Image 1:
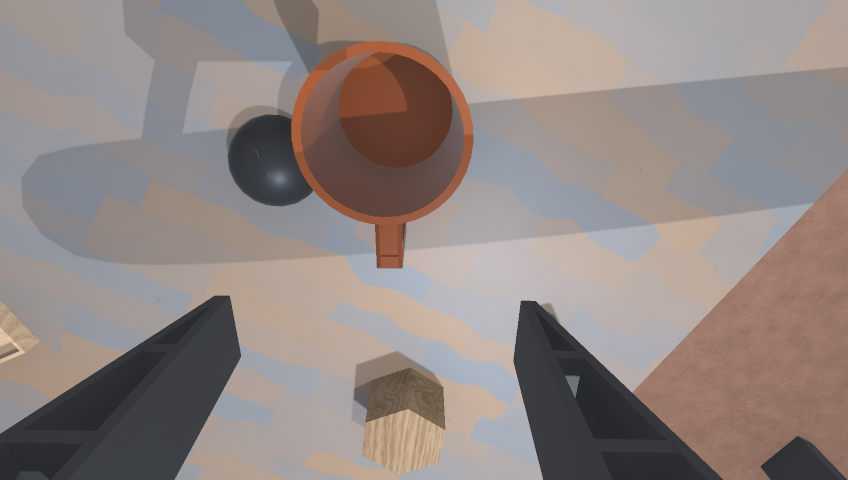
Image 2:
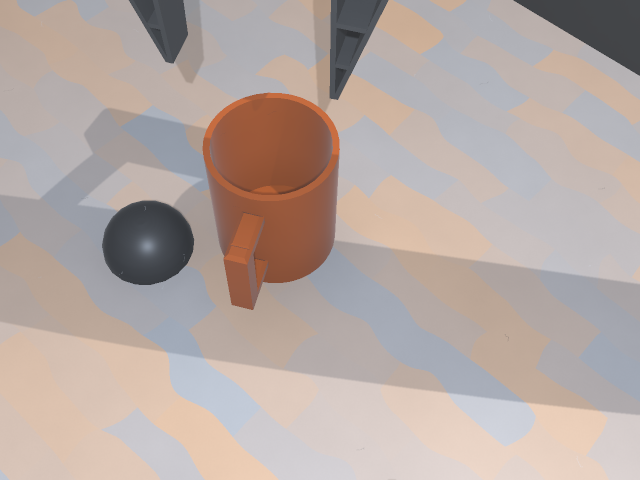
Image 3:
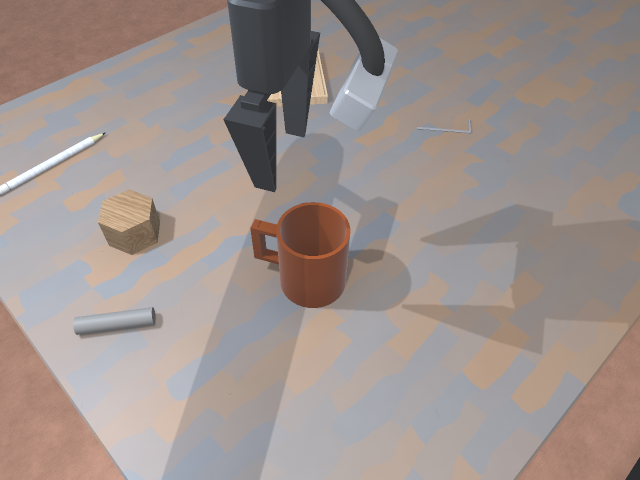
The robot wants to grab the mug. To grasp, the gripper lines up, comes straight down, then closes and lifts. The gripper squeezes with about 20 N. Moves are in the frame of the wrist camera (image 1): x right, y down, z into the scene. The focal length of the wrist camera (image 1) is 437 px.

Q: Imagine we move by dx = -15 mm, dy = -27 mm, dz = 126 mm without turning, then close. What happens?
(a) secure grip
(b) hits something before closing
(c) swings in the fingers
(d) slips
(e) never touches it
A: a

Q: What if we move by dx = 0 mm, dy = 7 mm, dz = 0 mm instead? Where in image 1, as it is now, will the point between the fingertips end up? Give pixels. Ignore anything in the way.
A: (376, 359)

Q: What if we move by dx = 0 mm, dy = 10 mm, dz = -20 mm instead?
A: (364, 409)

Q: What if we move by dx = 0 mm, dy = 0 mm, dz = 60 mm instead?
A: (394, 295)

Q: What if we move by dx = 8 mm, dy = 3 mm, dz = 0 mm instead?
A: (410, 343)
